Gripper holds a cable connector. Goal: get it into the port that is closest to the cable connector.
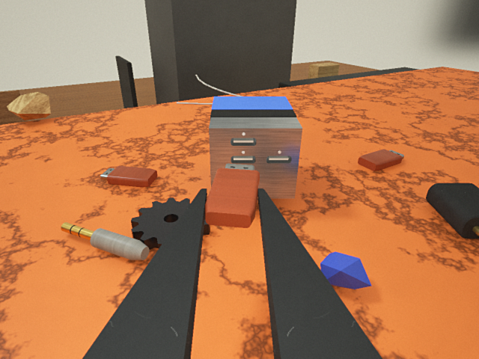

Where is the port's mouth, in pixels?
[243, 141]
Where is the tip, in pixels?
[240, 167]
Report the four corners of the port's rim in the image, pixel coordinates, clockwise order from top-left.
[230, 137], [256, 137], [256, 145], [230, 145]
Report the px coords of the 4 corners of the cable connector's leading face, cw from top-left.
[225, 163], [254, 165], [254, 172], [225, 170]
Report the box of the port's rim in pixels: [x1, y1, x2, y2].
[230, 137, 256, 145]
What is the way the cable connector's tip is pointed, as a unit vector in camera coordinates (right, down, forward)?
[0.14, -0.55, 0.83]
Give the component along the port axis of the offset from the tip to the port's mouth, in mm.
37.8
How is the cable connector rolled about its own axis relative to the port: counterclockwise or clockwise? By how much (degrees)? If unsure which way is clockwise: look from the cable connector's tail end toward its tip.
0°
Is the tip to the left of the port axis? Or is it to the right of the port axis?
Left
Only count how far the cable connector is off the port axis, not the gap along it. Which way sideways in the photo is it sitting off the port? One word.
left
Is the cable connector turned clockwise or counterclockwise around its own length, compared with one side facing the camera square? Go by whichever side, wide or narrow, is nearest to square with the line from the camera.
Counterclockwise
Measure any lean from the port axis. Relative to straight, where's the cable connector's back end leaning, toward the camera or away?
It's leaning away from the camera.
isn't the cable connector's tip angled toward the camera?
yes
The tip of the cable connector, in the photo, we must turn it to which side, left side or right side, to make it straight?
left
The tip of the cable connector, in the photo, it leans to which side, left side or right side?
right
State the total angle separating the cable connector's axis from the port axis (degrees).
9
